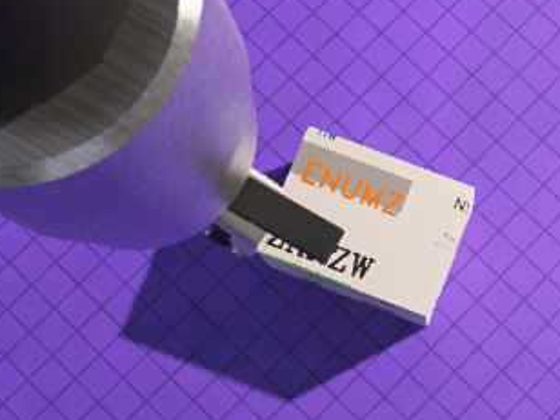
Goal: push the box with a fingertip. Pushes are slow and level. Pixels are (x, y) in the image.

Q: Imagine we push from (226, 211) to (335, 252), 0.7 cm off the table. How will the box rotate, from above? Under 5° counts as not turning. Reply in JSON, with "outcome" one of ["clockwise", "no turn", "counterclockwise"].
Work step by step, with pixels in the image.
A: In the image, it goes mostly right.
The center of mass is at (369, 229). Projected to the push's height, it's at (371, 235).
The push's line passes below the center of mass.
Pushing right, below the center of mass, turns it counterclockwise.
Answer: {"outcome": "counterclockwise"}
